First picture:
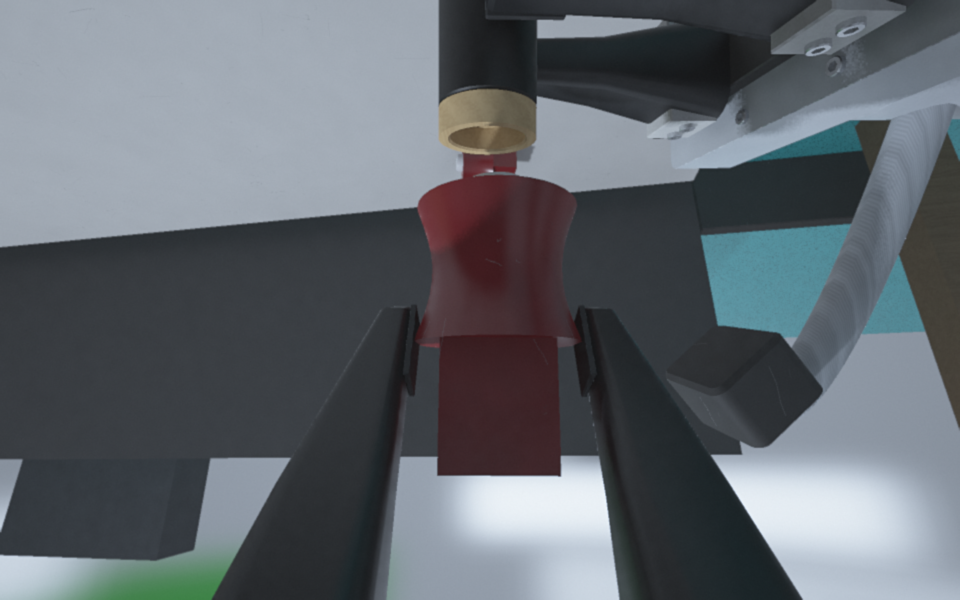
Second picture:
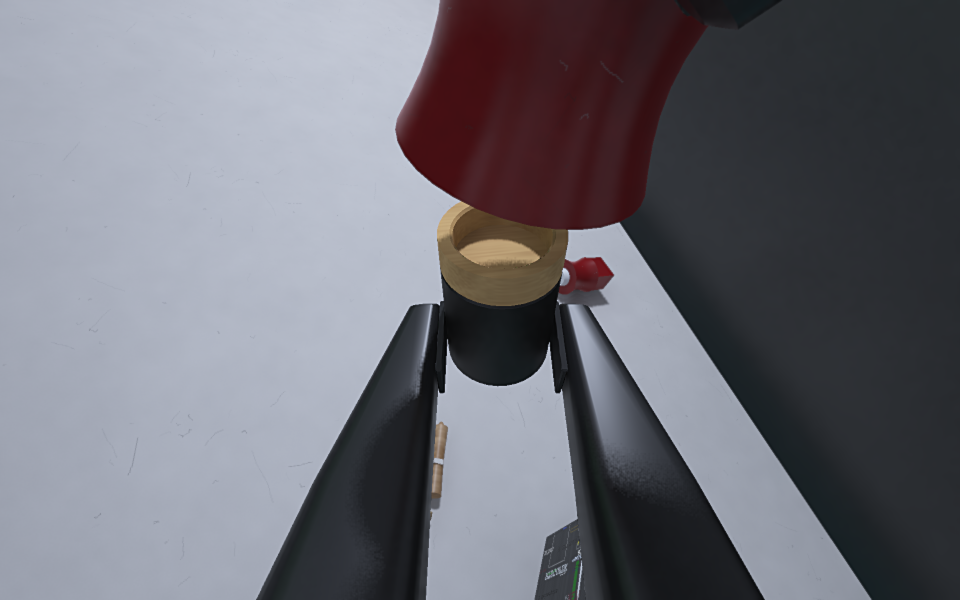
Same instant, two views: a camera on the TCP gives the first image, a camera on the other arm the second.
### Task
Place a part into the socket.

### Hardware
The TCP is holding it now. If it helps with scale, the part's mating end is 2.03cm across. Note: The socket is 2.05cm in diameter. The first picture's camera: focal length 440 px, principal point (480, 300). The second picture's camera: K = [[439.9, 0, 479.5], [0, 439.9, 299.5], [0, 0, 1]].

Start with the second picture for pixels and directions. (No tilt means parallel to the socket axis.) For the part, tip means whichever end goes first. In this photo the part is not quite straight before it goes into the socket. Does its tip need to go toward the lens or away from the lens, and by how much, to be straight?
Away from the lens, 2°

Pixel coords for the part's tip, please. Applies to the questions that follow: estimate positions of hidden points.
(513, 182)

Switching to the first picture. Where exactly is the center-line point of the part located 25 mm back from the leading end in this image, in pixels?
(496, 276)

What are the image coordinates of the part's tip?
(496, 187)

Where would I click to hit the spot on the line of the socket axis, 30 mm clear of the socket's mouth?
(487, 249)

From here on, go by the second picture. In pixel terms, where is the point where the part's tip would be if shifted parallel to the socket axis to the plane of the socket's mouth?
(510, 238)

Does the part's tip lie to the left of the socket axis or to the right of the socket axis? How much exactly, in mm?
1.6 mm right

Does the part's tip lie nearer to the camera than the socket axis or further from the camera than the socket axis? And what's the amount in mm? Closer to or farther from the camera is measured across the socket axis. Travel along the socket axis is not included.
2.2 mm nearer

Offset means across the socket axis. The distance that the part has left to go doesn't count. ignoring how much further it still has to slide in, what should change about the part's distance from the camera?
make it farther

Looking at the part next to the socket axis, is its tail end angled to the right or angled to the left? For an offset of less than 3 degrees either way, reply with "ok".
Right

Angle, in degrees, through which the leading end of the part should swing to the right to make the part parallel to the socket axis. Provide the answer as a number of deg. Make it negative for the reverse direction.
13

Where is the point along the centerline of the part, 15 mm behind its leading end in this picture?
(539, 98)

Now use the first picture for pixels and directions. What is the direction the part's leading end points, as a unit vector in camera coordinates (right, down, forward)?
[0.00, -0.98, 0.19]

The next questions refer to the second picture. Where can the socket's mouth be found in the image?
(502, 231)

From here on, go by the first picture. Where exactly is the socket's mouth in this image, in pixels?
(487, 139)

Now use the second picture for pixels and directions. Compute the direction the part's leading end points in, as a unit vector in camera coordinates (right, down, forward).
[-0.21, 0.66, 0.72]

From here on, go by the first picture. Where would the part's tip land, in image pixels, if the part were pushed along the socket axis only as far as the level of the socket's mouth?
(496, 138)

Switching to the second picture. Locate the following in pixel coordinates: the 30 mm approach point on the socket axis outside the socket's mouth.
(508, 78)

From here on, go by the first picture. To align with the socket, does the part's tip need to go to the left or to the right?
Left
